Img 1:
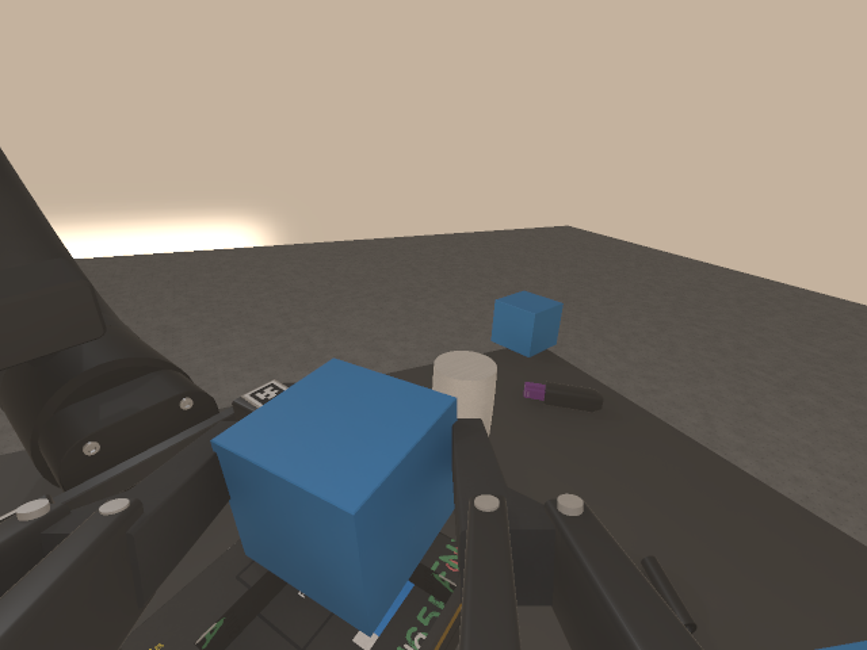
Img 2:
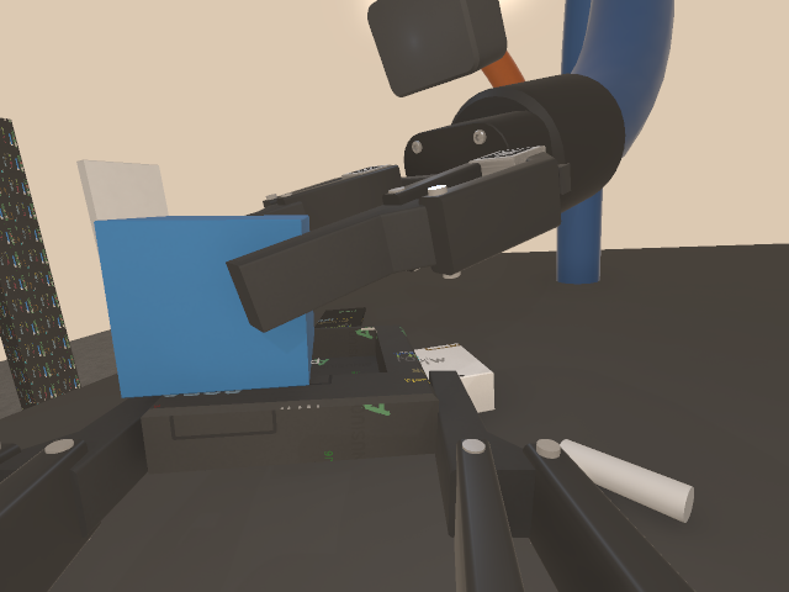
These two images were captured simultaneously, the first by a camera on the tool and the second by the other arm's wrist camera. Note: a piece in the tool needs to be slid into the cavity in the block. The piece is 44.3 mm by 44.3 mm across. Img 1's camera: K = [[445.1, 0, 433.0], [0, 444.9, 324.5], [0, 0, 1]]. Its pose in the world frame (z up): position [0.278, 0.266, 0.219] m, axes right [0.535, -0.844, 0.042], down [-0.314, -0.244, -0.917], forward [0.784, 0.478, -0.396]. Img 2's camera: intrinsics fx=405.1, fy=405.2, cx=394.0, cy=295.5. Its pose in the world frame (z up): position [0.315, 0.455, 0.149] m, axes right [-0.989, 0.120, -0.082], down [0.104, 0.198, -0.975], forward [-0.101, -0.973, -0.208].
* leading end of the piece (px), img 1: (356, 529)
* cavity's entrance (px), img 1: (332, 612)
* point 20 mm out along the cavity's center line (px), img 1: (323, 561)
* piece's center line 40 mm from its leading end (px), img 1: (342, 424)
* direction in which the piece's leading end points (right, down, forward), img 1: [0.02, 0.89, 0.45]
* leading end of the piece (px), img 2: (237, 359)
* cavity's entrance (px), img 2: (311, 348)
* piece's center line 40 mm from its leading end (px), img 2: (225, 225)
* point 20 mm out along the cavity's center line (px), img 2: (308, 290)
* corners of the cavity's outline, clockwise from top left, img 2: (254, 331), (375, 327), (387, 372), (217, 380)
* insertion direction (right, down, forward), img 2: [0.00, 0.98, 0.20]
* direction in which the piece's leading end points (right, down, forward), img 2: [0.00, 0.98, 0.22]
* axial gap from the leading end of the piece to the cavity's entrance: 0.1 cm
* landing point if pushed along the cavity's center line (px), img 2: (237, 363)
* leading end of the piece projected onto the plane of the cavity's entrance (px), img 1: (356, 532)

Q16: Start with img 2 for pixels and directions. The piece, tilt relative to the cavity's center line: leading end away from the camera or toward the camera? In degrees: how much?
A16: away, 1°

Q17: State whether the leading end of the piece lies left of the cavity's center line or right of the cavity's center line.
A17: left

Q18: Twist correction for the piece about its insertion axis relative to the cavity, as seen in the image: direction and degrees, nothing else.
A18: clockwise 2°

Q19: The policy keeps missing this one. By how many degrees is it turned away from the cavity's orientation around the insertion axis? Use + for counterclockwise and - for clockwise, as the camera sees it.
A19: 2°

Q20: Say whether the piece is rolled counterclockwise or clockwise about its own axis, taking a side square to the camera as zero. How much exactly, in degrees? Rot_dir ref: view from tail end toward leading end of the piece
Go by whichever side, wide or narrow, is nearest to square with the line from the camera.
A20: clockwise, 13°

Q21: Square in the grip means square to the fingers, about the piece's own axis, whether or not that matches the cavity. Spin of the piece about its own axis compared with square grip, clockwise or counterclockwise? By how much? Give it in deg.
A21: clockwise, 30°

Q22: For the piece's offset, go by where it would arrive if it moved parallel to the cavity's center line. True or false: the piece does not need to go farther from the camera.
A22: False
